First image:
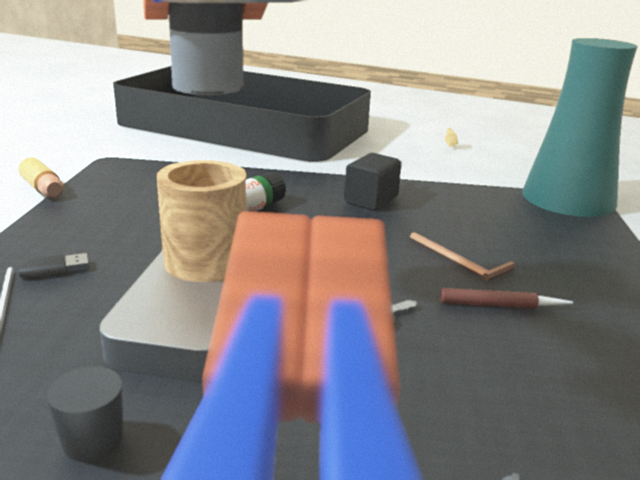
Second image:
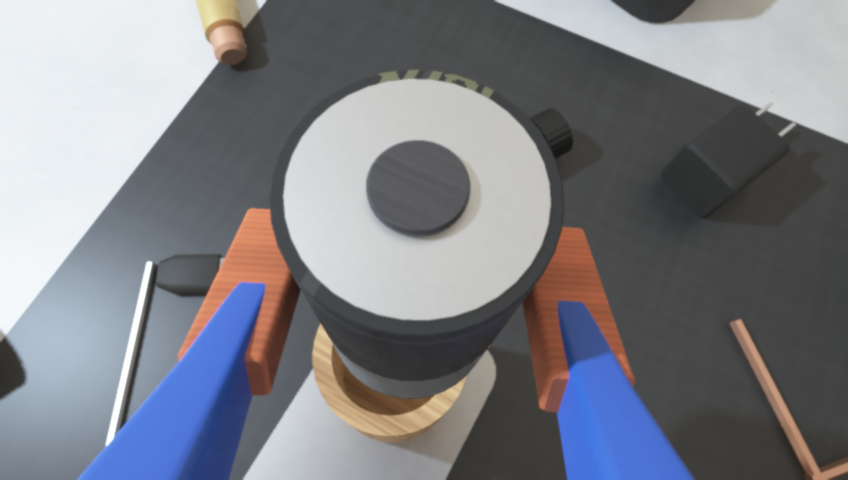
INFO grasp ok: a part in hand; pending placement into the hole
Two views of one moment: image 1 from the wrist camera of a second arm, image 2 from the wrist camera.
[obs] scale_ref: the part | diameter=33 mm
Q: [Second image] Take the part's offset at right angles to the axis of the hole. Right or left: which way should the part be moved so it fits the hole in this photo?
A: left

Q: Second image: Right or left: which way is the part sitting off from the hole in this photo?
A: right

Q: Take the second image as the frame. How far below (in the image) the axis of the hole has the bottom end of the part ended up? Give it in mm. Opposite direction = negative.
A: 0.3

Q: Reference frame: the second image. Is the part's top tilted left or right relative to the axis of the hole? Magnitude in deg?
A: 0 degrees

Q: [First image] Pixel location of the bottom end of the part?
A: (208, 86)

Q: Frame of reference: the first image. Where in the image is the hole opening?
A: (201, 174)

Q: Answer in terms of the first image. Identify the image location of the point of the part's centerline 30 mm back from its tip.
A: (206, 20)

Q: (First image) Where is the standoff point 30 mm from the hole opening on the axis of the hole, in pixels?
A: (199, 115)

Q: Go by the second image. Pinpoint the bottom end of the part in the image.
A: (410, 318)

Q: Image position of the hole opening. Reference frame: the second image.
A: (391, 353)

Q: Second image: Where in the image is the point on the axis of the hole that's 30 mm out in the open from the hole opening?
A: (388, 330)

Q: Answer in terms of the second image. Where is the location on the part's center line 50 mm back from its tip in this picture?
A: (416, 227)

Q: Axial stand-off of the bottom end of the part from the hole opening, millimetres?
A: 43.7 mm

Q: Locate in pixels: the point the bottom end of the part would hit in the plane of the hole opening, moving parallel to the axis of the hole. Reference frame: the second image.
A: (408, 354)

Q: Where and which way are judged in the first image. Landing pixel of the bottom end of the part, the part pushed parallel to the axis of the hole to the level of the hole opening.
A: (211, 173)
